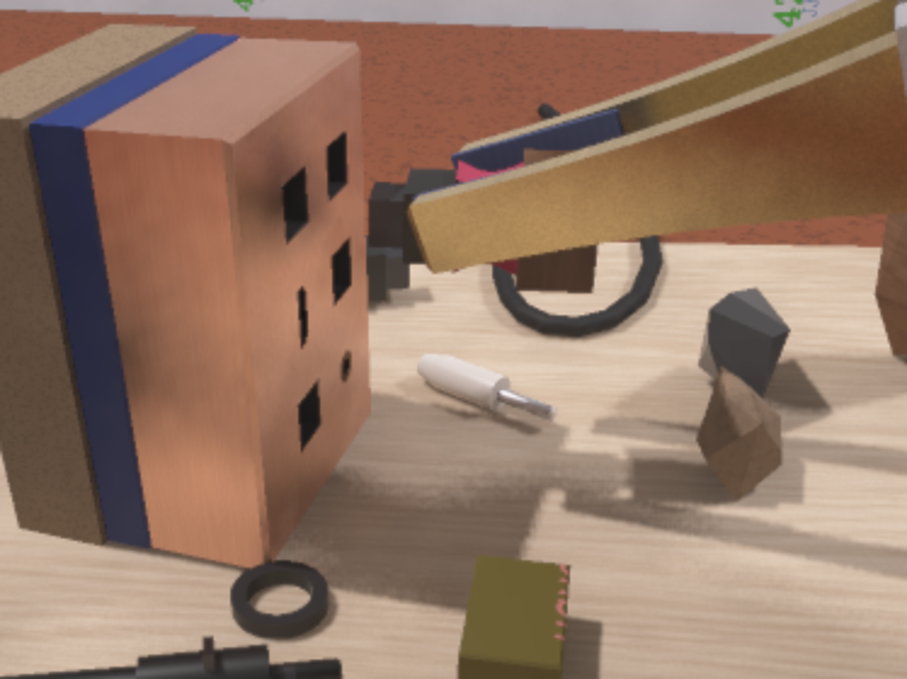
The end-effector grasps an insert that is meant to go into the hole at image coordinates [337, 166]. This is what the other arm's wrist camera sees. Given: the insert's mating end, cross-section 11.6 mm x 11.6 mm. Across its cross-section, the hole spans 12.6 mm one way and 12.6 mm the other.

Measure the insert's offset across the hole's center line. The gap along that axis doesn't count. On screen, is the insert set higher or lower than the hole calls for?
lower
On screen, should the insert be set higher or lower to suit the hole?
higher
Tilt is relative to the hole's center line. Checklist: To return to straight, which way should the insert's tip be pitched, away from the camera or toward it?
The tip should be pitched 12.2° away from the camera.
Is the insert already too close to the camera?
No
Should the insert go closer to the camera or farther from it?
Closer
